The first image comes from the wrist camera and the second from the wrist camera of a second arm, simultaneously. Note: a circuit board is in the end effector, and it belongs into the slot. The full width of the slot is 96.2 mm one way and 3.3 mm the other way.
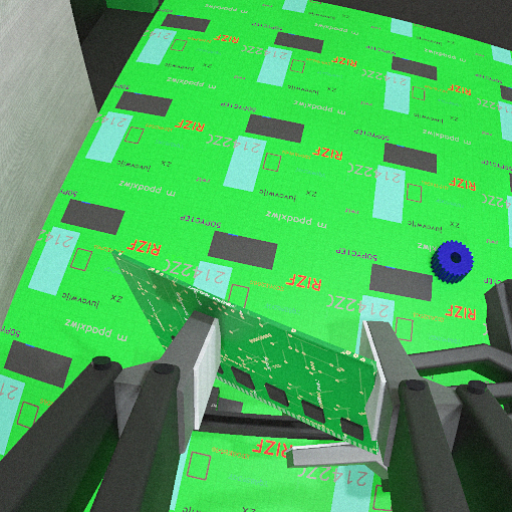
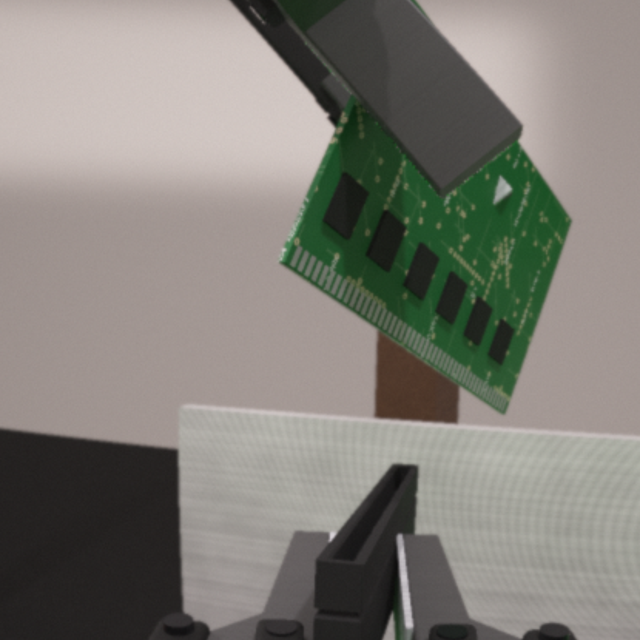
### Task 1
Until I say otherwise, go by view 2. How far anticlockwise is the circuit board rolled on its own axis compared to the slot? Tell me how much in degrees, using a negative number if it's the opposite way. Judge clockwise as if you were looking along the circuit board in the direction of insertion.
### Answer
-28

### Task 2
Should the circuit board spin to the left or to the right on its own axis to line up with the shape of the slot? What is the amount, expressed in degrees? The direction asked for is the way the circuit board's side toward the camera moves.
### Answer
Right, 28°

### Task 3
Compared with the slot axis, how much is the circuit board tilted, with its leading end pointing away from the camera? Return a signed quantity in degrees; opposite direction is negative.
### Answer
-10

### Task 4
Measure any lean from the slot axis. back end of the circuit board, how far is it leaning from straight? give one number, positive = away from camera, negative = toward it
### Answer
+10°

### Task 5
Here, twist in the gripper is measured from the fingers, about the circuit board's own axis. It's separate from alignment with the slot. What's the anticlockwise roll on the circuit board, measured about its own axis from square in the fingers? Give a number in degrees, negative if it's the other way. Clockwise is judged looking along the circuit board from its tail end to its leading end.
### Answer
-29

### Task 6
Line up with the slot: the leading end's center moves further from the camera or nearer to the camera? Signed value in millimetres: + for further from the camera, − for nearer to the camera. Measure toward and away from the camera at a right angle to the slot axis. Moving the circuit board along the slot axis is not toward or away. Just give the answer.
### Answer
-11.2

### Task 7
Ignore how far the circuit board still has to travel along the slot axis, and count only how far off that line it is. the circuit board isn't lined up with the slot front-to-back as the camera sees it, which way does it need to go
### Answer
forward, toward the camera

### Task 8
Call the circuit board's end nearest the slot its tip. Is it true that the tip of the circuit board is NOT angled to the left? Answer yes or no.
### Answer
no
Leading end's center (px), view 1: [260, 399]
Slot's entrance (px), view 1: [289, 423]
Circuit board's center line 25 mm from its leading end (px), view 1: [245, 362]
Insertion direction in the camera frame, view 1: [-0.05, 0.52, 0.86]
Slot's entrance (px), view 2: [383, 498]
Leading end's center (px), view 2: [417, 356]
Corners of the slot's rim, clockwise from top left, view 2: [398, 465], [411, 465], [354, 558], [331, 556]
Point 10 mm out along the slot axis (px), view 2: [385, 448]
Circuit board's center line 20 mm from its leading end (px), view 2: [449, 270]
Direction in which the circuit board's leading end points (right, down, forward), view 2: [-0.35, 0.93, -0.13]
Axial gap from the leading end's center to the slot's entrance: 28.4 mm
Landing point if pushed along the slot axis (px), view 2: [409, 489]
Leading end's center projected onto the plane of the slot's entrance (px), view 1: [261, 412]
